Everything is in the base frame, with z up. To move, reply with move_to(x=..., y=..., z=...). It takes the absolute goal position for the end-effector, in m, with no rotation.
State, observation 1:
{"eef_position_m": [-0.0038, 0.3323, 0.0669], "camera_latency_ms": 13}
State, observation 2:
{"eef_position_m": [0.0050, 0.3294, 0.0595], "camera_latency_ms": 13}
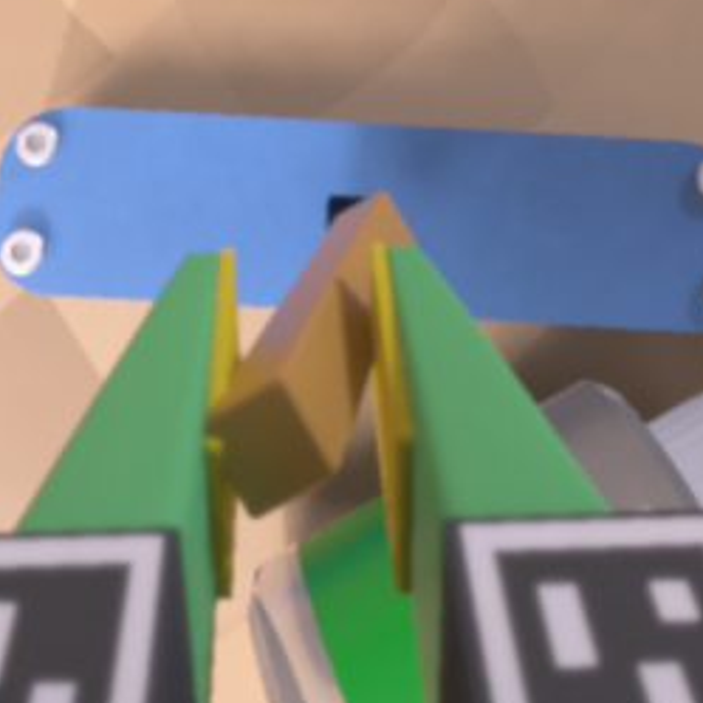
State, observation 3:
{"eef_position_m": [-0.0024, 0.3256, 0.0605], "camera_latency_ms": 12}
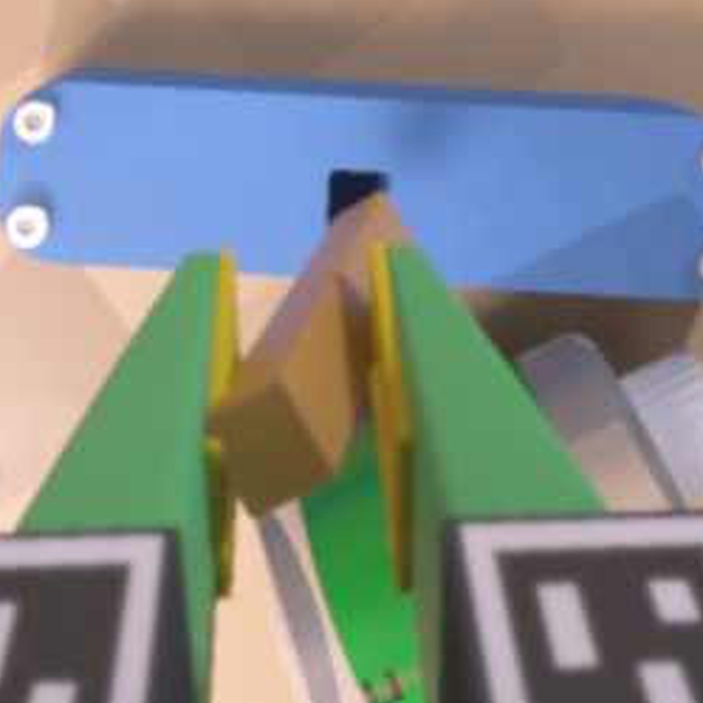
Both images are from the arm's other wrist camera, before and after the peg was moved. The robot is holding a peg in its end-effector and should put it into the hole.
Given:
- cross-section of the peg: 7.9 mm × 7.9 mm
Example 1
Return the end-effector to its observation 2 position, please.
move_to(x=0.0050, y=0.3294, z=0.0595)
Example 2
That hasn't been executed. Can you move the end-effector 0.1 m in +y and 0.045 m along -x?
move_to(x=-0.0474, y=0.4256, z=0.0605)
